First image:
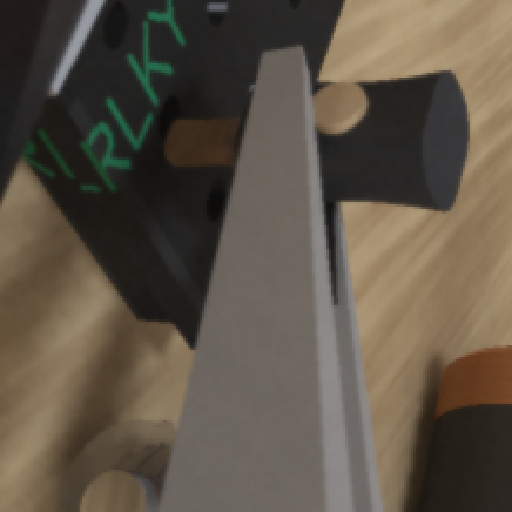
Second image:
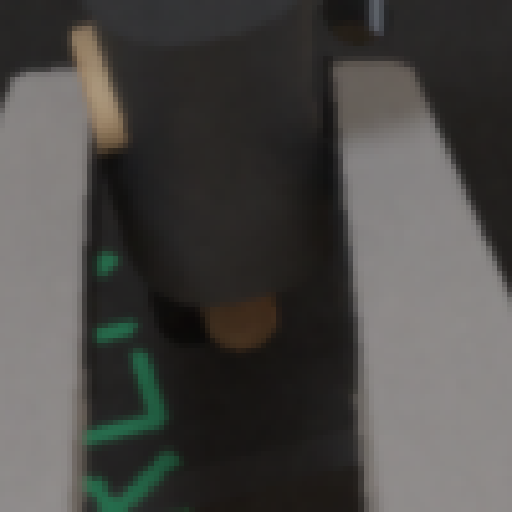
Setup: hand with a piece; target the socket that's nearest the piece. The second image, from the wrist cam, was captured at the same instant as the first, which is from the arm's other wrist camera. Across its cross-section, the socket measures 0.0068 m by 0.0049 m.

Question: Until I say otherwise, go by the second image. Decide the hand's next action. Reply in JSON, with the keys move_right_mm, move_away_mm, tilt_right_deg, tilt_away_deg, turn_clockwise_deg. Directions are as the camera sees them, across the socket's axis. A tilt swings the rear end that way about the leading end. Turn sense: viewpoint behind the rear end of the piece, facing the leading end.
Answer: {"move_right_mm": -3.4, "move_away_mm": 1.0, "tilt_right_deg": 3, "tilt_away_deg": 1, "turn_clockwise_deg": -1}
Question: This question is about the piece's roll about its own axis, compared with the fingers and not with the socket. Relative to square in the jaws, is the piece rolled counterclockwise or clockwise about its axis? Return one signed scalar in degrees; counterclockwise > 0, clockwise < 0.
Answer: 13
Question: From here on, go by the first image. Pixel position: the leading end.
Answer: (175, 142)
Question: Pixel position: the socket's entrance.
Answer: (169, 118)
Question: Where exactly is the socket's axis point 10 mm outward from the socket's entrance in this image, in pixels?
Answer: (234, 119)
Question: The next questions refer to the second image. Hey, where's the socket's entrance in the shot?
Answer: (187, 304)
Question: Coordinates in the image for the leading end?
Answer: (238, 310)
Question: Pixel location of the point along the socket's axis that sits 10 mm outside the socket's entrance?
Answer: (180, 215)
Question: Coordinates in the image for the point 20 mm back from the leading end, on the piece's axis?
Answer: (213, 129)
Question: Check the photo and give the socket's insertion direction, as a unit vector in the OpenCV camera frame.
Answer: [0.05, 0.68, 0.73]
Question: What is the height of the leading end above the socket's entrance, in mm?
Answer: 0.3
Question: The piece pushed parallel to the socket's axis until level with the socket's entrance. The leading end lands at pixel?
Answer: (238, 312)
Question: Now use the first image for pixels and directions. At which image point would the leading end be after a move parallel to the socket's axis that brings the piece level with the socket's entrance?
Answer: (173, 142)
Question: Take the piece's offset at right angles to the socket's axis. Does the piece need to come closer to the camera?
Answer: Yes.
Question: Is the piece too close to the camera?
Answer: No.
